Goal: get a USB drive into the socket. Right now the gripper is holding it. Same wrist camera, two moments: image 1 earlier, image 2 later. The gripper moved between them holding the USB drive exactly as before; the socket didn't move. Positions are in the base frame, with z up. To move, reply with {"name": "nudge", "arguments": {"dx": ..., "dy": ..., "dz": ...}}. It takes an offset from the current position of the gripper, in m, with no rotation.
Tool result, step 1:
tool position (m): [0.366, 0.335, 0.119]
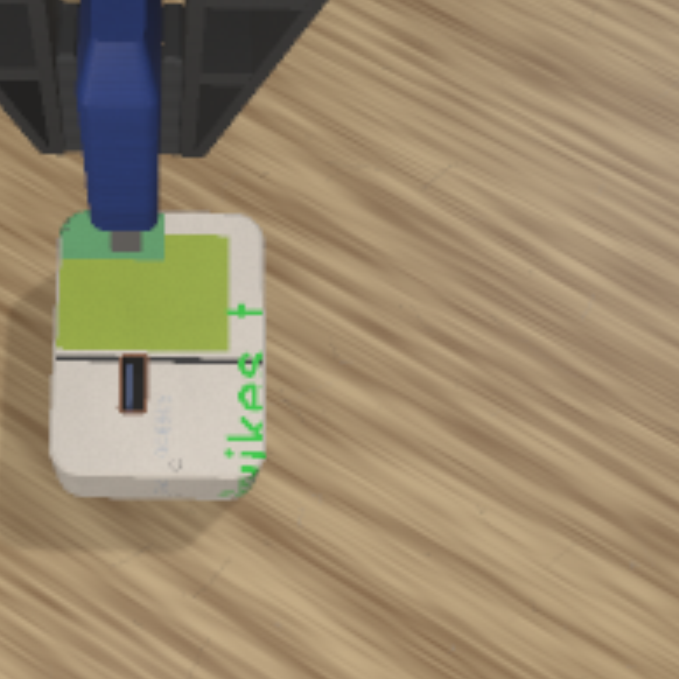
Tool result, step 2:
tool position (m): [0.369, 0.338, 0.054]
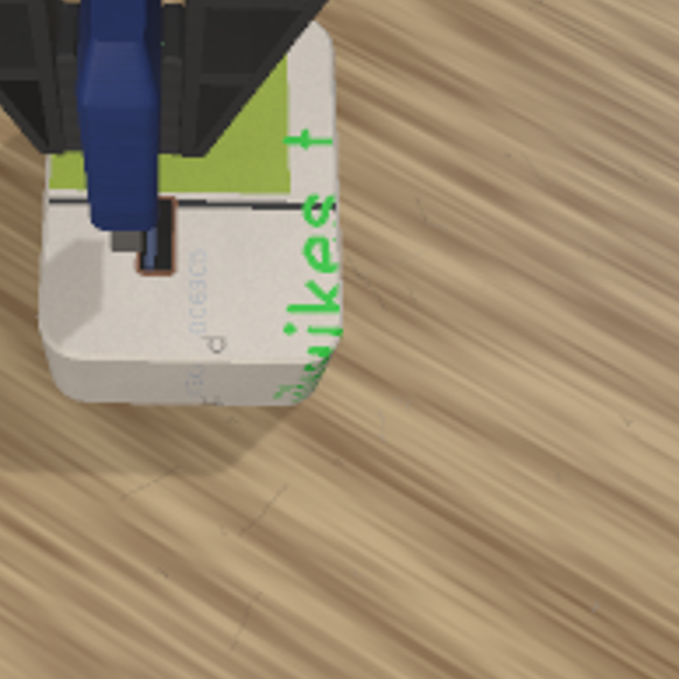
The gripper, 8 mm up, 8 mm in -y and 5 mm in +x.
{"name": "nudge", "arguments": {"dx": 0.005, "dy": -0.008, "dz": 0.008}}
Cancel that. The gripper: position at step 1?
[0.366, 0.335, 0.119]
